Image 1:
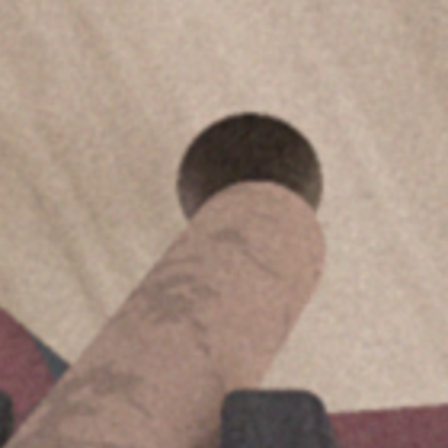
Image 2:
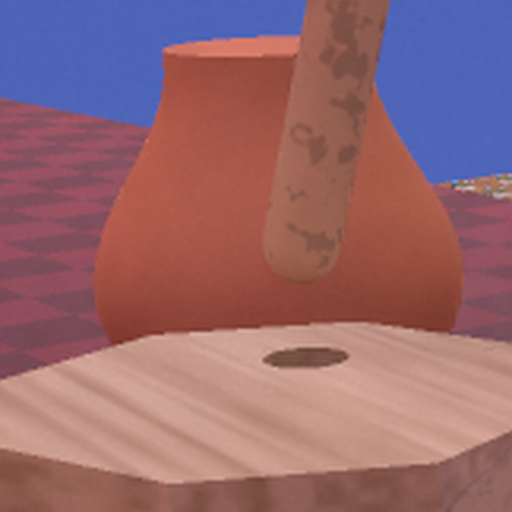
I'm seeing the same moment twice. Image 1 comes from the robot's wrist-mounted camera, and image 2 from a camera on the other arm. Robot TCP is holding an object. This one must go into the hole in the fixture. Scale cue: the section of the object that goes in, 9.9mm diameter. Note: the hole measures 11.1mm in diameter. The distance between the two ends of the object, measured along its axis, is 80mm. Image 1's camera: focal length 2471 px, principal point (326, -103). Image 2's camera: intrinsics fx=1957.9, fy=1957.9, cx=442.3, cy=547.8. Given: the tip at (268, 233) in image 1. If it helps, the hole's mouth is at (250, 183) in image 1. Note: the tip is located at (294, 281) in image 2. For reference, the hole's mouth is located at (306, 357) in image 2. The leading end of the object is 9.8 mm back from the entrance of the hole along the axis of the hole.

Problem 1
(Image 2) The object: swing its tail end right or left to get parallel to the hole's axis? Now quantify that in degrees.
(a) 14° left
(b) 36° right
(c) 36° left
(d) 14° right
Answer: a

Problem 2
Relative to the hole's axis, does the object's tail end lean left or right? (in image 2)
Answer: Right

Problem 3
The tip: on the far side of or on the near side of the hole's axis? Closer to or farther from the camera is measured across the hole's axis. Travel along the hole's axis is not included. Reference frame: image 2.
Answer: Far side

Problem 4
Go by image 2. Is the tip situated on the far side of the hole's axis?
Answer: Yes
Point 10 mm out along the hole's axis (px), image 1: (256, 220)
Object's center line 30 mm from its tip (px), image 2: (340, 43)
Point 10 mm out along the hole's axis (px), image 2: (302, 280)
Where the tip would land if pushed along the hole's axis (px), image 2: (298, 356)
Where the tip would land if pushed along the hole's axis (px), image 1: (262, 197)

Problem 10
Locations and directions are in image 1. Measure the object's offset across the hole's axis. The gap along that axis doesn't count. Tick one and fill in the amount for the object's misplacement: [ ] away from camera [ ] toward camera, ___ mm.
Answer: Away from camera, 1 mm

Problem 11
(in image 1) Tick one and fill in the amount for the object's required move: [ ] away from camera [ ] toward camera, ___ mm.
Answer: Toward camera, 1 mm
